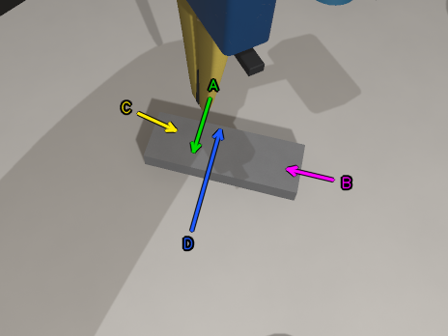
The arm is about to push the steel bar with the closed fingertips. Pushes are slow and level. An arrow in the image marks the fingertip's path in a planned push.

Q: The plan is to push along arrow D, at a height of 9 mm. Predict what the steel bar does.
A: It slides, and turns clockwise by about 40° (seen from above).
